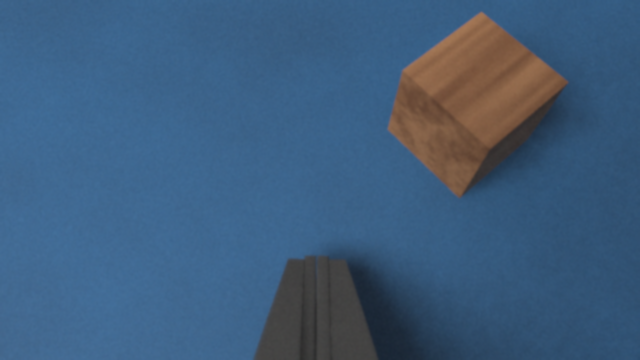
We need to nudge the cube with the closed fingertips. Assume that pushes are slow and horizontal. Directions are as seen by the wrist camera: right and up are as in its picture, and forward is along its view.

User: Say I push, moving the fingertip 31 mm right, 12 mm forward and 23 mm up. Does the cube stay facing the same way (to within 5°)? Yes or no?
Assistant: No

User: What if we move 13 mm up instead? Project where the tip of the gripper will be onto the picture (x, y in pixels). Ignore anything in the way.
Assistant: [316, 211]

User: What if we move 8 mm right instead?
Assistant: [361, 281]
